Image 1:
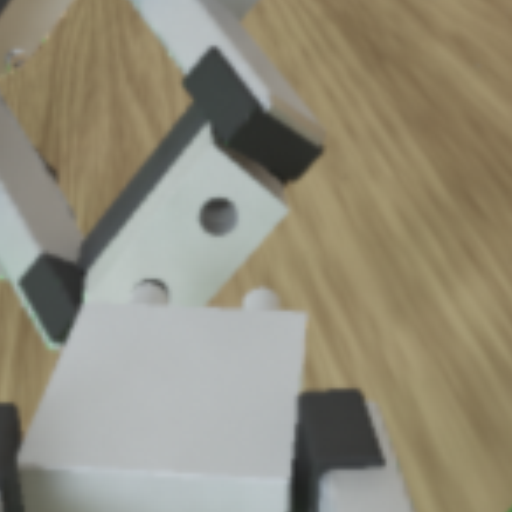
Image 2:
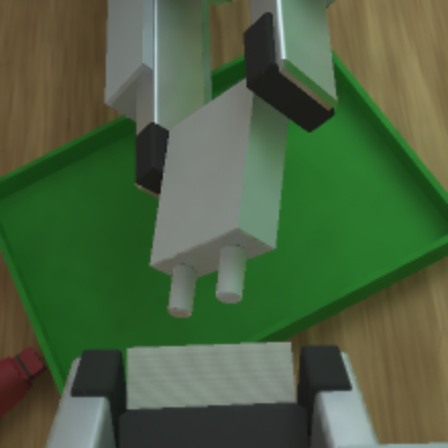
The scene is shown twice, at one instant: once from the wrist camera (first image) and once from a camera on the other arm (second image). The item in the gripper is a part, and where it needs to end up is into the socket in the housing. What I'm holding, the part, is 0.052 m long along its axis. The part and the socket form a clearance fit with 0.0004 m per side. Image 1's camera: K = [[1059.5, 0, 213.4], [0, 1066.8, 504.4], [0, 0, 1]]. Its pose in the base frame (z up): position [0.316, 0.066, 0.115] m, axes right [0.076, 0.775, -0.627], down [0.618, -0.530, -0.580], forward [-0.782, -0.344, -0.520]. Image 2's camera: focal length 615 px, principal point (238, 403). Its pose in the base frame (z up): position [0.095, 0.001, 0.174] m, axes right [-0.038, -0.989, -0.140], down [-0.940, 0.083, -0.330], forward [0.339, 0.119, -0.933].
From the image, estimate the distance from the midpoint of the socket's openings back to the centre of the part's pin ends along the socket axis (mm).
14
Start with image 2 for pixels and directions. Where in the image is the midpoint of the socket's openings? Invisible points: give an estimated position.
(209, 358)
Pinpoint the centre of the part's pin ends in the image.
(202, 307)
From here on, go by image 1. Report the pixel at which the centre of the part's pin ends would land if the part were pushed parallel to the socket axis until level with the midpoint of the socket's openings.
(202, 265)
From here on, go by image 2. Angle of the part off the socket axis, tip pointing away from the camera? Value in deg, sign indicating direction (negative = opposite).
4
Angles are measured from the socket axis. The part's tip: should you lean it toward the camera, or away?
toward
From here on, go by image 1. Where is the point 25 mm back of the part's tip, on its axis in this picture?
(183, 387)
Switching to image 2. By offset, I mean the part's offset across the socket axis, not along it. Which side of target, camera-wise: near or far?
Far.
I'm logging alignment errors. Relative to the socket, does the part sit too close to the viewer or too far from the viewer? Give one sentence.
It sits too far from the viewer.
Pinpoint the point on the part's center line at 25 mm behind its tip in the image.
(215, 211)
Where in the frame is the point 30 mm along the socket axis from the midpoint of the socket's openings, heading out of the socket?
(203, 240)
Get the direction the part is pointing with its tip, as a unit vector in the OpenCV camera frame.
[-0.11, 0.97, -0.21]
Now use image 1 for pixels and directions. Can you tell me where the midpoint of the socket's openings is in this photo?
(184, 257)
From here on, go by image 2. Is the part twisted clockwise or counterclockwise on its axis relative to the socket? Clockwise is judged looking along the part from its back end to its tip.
Clockwise
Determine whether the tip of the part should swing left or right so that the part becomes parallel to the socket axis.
Right
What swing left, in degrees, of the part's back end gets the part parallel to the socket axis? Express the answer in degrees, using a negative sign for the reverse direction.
9
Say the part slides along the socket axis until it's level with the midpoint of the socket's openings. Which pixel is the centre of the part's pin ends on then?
(205, 363)
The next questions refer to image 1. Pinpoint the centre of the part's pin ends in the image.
(205, 300)
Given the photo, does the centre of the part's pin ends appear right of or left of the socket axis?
Right
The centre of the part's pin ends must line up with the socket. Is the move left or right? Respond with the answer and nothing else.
Left
